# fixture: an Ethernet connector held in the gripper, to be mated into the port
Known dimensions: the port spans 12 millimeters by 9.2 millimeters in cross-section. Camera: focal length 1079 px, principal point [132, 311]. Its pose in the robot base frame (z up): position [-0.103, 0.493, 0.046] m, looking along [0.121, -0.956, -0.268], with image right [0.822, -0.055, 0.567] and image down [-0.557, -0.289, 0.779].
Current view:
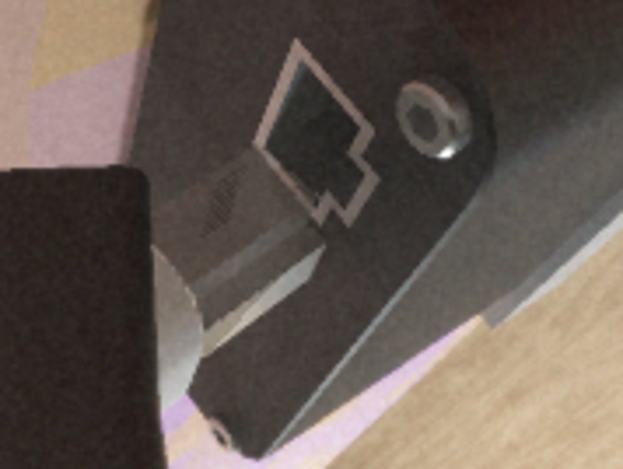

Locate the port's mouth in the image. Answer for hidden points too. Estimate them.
[309, 137]
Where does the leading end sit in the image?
[270, 215]
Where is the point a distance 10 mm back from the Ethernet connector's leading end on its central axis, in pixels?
[184, 274]
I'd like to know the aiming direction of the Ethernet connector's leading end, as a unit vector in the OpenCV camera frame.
[0.72, -0.50, 0.48]
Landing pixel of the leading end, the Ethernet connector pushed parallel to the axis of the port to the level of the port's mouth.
[296, 200]
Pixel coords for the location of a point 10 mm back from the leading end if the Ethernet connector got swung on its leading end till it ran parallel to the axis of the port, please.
[171, 274]
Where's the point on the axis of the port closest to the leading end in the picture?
[281, 153]
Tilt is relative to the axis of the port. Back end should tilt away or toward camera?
away
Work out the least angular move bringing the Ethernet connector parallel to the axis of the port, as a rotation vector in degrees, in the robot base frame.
[-1, -6, 9]
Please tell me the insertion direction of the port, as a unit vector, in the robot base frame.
[0.98, -0.20, 0.00]
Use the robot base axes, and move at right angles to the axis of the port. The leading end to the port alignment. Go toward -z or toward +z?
-z
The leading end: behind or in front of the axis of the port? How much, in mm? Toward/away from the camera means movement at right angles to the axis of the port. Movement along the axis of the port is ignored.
6.6 mm behind
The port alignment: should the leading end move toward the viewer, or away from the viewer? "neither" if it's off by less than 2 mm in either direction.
Toward
